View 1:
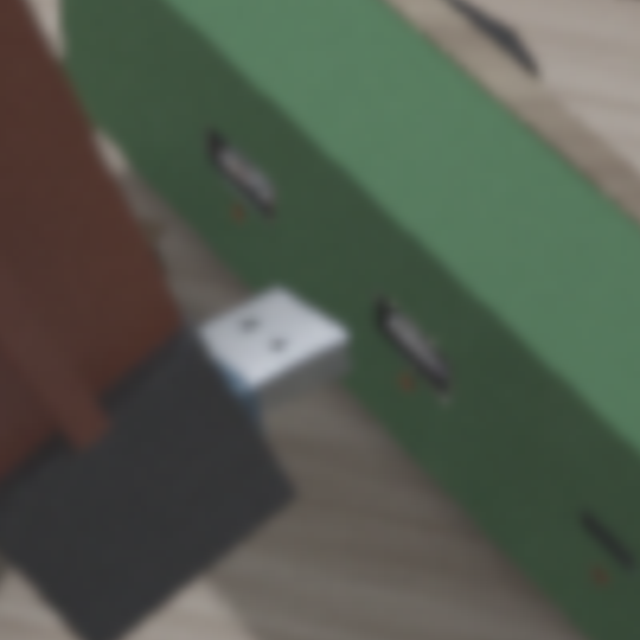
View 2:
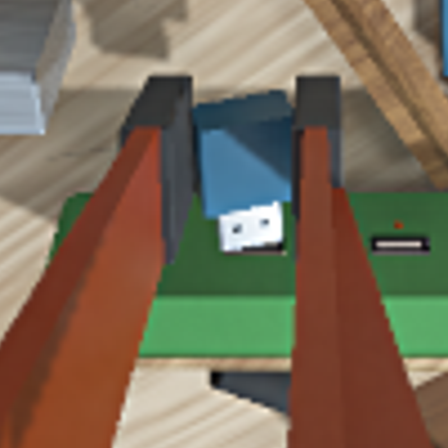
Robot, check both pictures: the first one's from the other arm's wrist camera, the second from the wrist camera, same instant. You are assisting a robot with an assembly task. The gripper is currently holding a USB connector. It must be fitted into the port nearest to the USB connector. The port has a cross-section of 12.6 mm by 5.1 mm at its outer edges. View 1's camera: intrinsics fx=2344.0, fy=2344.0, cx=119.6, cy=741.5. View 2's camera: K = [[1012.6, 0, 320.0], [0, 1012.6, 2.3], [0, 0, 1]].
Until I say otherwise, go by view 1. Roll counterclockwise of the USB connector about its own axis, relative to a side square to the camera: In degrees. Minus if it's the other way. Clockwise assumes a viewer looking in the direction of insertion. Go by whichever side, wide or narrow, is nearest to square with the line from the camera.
-35
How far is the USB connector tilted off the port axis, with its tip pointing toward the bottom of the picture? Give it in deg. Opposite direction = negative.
0
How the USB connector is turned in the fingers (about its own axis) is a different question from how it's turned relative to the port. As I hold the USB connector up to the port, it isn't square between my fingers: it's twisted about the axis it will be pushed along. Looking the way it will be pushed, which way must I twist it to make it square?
Clockwise
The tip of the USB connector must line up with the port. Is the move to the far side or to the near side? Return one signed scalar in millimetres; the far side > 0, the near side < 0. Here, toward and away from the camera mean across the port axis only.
7.7
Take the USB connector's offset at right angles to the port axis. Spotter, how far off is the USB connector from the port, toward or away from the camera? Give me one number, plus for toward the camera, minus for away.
+7.7 mm
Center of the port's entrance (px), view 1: [412, 345]
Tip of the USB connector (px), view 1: [315, 329]
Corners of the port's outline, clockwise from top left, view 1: [377, 291], [451, 364], [447, 399], [374, 326]
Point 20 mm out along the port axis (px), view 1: [252, 427]
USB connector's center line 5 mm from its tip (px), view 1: [273, 351]
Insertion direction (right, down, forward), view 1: [0.84, -0.46, 0.28]
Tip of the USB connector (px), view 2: [249, 237]
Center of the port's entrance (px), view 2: [254, 244]
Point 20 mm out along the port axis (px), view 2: [251, 178]
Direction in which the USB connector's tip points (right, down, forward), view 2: [0.00, 0.83, 0.56]
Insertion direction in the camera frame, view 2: [0.00, 0.82, 0.57]
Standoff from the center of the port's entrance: 12.6 mm
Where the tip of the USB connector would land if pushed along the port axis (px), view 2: [251, 279]
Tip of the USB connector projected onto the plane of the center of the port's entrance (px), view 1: [418, 277]
